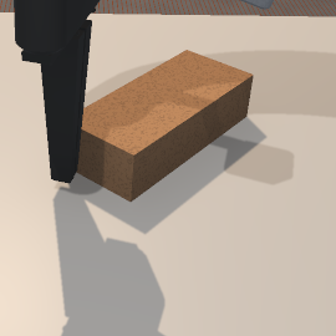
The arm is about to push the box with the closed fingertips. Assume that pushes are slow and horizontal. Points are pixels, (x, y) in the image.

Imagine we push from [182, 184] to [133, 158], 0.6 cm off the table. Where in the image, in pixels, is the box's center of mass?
[161, 118]

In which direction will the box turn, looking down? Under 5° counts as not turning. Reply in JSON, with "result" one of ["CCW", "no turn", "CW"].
{"result": "CW"}
